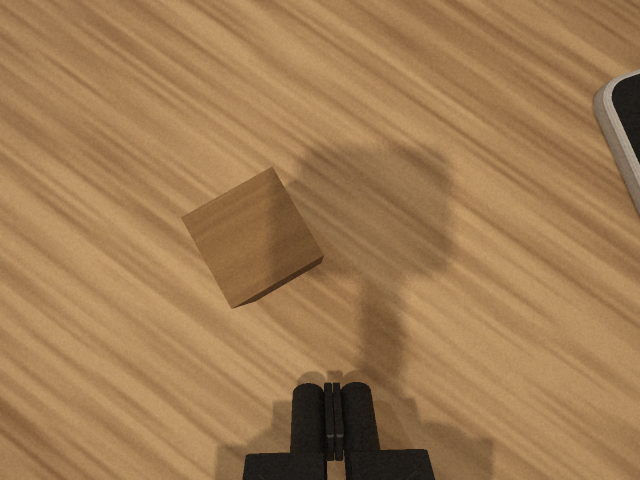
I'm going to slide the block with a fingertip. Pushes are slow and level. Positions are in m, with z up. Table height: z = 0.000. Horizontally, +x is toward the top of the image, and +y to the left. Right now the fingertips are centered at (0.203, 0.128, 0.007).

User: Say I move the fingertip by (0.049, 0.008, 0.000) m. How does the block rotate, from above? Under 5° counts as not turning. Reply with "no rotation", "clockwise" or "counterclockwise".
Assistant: counterclockwise
